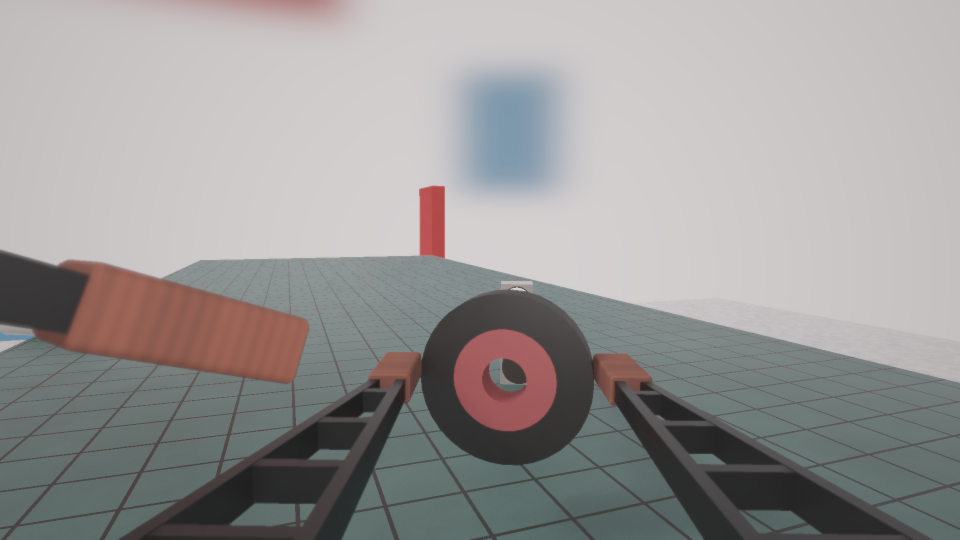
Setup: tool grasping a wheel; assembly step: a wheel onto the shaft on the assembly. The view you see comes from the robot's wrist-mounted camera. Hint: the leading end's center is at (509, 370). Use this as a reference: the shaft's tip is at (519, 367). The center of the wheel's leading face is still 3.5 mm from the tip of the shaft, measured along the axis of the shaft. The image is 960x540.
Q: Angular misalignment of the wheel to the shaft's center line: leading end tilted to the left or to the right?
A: right
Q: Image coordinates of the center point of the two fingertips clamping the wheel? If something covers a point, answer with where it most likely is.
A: (506, 365)
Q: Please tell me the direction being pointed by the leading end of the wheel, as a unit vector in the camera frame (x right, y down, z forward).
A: [0.22, -0.09, 0.97]
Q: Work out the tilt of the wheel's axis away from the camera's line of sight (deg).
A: 19 deg
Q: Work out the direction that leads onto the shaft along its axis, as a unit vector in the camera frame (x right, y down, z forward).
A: [0.07, -0.09, 0.99]
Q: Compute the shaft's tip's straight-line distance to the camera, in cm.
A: 15.2 cm
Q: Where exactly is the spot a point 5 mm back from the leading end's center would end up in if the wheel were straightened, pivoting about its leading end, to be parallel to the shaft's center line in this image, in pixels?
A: (509, 375)
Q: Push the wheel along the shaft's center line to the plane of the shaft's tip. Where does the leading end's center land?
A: (510, 367)
